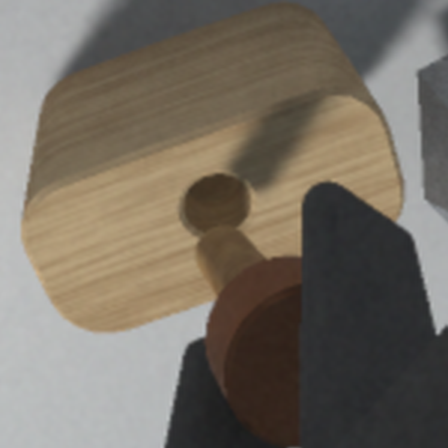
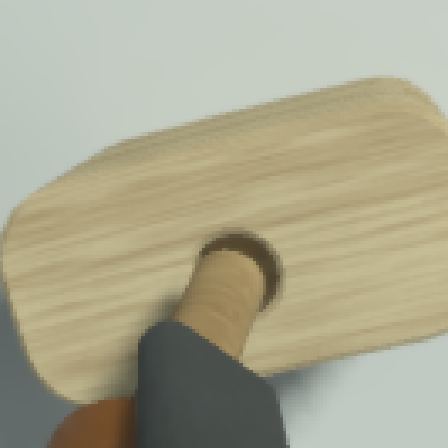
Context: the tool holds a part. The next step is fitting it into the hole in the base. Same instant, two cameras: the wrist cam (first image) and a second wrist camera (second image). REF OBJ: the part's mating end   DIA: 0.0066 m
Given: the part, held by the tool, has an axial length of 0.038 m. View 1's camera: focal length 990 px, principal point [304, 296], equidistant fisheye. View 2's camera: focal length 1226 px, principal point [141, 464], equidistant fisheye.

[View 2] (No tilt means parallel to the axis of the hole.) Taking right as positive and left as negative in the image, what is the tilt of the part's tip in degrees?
6°

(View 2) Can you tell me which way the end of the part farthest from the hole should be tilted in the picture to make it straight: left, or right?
Right

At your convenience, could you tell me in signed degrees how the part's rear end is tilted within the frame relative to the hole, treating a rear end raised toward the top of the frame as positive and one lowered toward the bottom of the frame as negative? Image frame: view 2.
-15°

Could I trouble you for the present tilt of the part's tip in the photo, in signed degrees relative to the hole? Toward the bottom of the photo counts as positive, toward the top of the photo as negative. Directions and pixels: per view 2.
-15°

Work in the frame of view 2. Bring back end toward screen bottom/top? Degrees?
Toward screen top, 15°

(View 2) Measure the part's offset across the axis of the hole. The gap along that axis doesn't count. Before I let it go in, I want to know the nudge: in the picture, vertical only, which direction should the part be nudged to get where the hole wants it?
Down

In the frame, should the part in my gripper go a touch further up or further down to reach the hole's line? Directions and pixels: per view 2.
down

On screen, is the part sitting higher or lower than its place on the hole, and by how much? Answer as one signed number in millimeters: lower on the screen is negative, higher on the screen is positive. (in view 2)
+1.6 mm
